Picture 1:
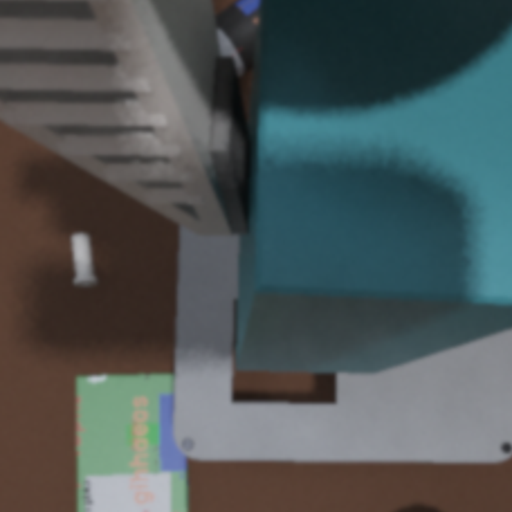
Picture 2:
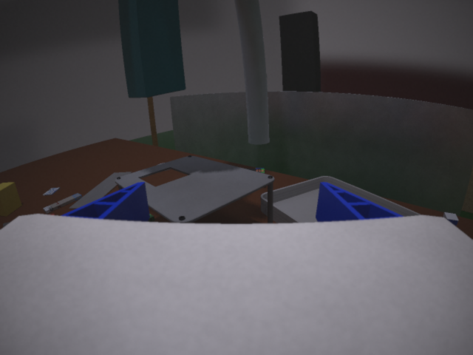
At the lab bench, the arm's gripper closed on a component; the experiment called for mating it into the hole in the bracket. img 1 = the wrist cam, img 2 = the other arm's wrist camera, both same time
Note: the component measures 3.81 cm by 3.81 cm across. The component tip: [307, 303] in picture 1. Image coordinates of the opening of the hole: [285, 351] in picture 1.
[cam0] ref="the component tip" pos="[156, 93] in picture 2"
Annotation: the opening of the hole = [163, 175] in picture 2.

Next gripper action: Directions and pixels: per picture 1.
Swing the component's top 3.1° to the left and 4.4° toward the top of the picture, pivoting on its tip. Move the component 4.3 mm to the left and 0.9 mm toward the bottom of the picture. Then push it straight in.
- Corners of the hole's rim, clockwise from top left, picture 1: [233, 299], [337, 302], [336, 404], [231, 402]
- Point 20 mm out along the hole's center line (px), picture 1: [286, 342]
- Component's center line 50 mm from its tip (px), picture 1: [330, 271]
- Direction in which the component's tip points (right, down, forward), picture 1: [-0.19, 0.04, 0.98]
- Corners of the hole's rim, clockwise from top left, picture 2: [137, 177], [170, 167], [191, 174], [155, 186]
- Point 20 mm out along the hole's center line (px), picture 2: [160, 155]
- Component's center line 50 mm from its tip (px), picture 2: [149, 38]
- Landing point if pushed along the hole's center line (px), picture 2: [166, 176]
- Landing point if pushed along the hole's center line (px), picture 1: [297, 349]
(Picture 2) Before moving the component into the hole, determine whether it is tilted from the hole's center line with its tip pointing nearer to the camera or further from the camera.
Further
